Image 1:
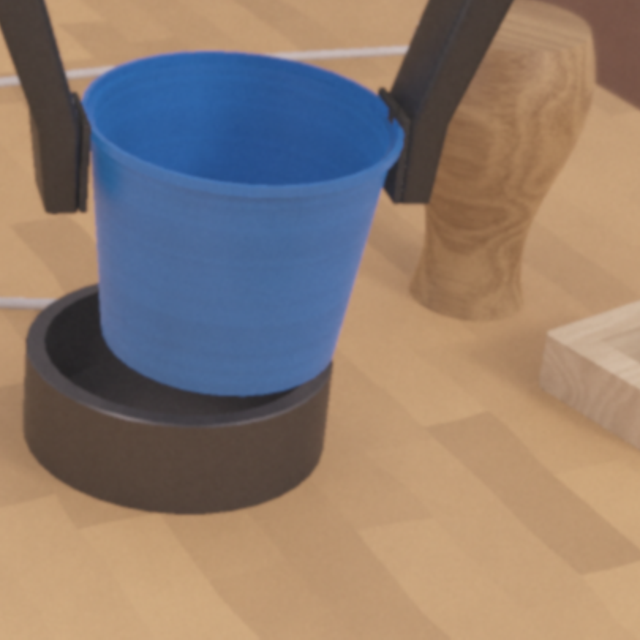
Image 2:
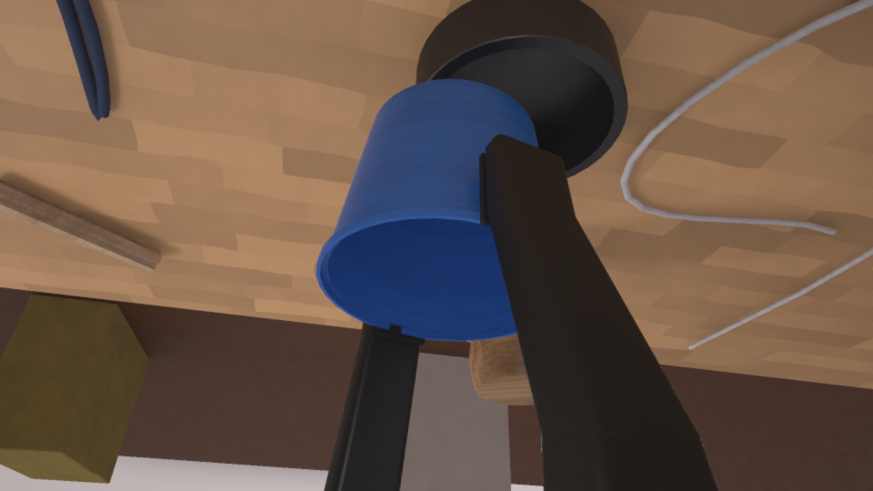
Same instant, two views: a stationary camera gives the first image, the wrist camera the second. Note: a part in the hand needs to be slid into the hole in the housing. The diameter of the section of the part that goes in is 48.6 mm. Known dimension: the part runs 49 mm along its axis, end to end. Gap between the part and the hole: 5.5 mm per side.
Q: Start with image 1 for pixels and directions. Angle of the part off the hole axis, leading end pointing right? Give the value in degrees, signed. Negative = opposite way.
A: -1.2

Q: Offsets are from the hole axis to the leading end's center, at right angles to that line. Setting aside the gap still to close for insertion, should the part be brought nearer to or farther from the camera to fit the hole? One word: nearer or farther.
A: farther

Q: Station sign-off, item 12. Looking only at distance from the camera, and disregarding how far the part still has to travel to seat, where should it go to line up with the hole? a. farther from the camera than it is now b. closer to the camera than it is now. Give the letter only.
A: a

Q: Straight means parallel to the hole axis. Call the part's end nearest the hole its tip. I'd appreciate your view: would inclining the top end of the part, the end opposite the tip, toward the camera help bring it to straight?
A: No

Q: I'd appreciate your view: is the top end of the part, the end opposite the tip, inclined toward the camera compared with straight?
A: Yes
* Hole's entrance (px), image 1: (179, 345)
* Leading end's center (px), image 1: (218, 331)
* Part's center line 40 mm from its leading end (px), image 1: (237, 157)
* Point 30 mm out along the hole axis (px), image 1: (188, 222)
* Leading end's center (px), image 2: (453, 143)
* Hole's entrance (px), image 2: (518, 125)
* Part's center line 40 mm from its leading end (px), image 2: (445, 258)
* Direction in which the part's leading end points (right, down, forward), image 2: [0.07, -0.84, 0.54]
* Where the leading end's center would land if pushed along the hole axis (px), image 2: (453, 106)
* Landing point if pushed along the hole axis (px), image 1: (213, 395)

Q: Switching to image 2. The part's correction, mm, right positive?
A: 20.3 mm

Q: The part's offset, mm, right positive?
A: -20.3 mm
